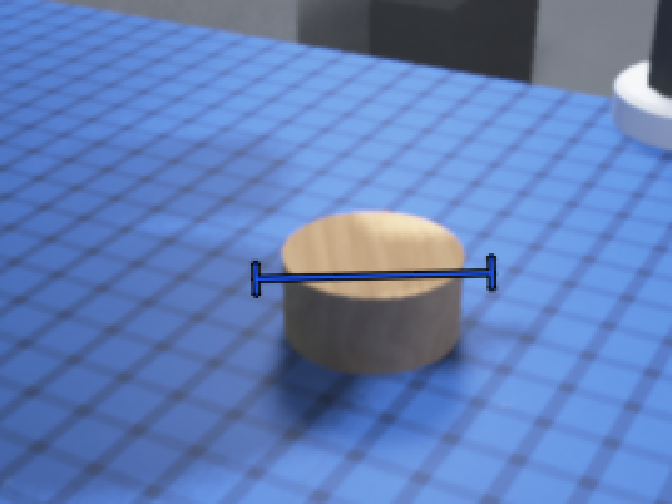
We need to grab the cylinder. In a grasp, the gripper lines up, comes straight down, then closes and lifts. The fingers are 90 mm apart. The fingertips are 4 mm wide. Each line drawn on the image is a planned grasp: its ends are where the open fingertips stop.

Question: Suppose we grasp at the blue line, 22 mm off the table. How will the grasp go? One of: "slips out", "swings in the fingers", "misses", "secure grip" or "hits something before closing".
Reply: secure grip
